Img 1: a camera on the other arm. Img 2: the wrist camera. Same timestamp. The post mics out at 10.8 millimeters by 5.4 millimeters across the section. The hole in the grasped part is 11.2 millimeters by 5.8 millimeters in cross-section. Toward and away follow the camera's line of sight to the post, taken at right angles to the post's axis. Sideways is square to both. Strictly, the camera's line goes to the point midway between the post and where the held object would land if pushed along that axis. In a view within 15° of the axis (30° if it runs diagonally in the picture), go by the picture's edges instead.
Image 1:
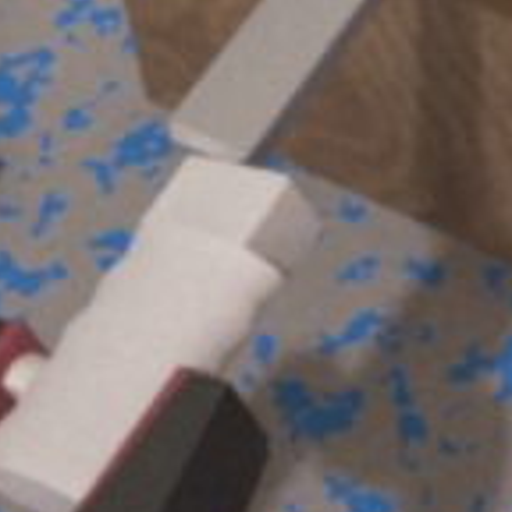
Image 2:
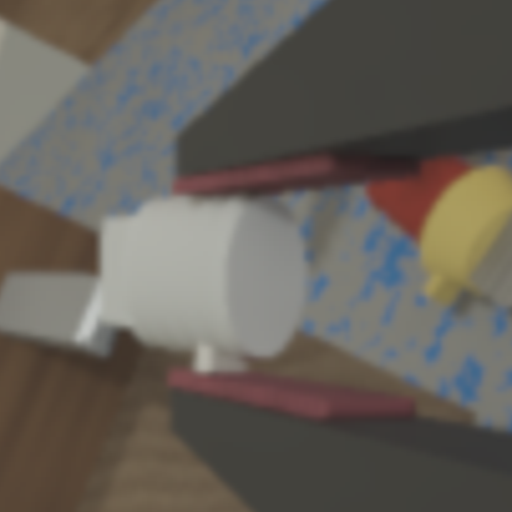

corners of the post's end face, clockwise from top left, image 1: [165, 132], [237, 165], [241, 185], [170, 152]
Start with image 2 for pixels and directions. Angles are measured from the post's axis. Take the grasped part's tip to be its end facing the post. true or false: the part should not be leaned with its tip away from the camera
false
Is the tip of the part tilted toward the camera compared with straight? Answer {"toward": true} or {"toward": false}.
{"toward": true}
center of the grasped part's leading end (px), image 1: [257, 189]
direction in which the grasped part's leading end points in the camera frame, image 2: [-0.37, -0.04, 0.93]
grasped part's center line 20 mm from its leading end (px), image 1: [153, 340]
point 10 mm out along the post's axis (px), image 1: [150, 228]
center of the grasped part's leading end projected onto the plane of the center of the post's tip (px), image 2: [131, 271]
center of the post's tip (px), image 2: [108, 316]
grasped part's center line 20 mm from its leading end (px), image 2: [194, 274]
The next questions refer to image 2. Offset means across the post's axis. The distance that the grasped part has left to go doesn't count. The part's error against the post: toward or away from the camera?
Away
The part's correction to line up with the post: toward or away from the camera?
Toward
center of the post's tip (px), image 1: [203, 159]
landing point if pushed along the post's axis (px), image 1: [259, 187]
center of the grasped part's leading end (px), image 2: [132, 271]
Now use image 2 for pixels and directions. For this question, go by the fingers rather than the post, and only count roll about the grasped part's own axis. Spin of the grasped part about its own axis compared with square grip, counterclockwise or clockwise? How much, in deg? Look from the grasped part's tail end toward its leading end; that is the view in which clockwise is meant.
0 deg
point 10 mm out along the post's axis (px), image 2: [134, 318]
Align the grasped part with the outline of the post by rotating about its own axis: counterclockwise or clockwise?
clockwise
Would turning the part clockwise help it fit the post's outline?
Yes.
